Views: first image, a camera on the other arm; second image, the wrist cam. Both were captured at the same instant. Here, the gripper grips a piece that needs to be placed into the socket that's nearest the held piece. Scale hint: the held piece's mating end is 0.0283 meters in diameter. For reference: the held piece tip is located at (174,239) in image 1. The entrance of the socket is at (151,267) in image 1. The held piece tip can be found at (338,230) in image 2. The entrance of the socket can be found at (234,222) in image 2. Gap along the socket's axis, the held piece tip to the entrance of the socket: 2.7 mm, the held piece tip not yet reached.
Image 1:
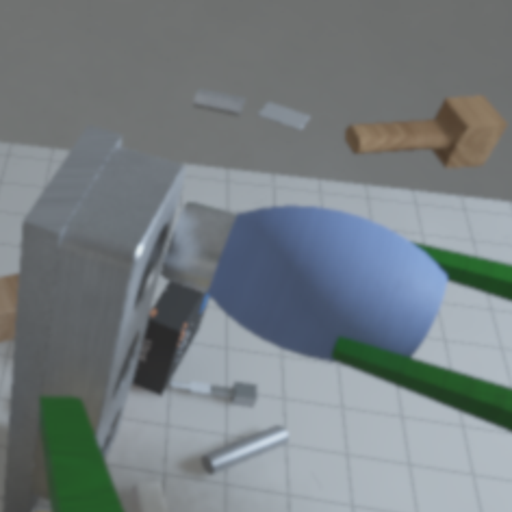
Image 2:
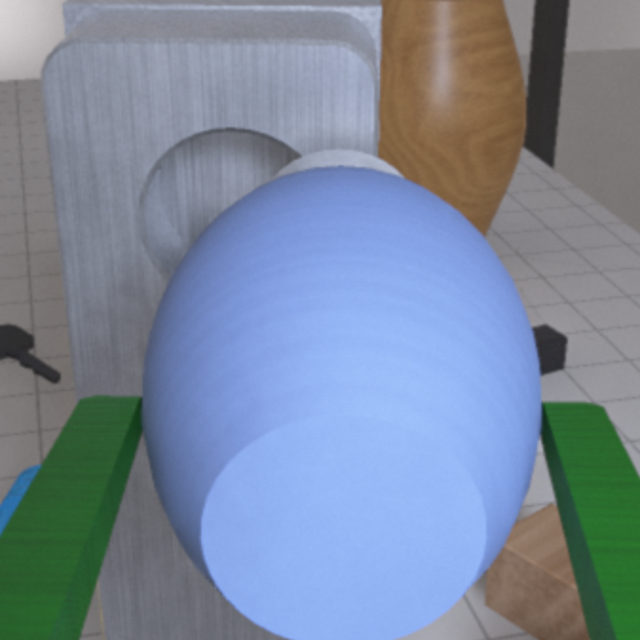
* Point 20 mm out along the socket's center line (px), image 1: (208,286)
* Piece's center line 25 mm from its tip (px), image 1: (244,261)
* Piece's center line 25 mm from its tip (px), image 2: (339,294)
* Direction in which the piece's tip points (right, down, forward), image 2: [-0.01, -0.48, 0.88]
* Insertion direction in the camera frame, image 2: [0.01, -0.47, 0.88]
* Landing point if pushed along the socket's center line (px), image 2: (338,224)
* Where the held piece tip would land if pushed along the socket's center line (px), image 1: (166,236)

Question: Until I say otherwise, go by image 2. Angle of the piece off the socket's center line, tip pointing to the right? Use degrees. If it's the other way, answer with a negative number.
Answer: -1

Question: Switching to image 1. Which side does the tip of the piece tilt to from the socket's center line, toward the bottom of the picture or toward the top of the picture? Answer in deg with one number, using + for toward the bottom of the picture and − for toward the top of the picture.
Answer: 0
